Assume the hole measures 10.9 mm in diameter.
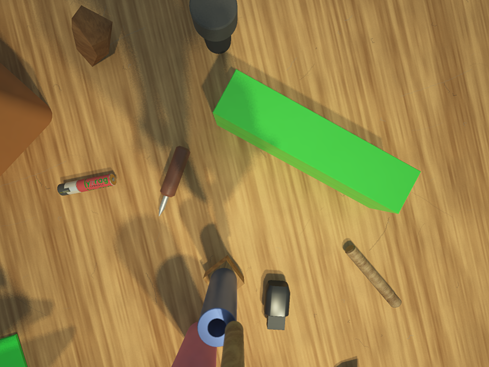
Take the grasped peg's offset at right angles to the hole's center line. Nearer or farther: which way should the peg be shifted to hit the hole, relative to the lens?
Farther
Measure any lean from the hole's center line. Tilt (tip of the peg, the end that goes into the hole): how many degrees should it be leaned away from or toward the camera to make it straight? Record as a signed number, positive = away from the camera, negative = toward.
-8°
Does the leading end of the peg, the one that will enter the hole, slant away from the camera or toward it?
away
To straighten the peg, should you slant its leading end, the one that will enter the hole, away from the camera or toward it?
toward
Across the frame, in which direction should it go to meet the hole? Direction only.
left
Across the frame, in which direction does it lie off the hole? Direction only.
right
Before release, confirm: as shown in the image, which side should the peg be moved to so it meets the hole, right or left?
Left
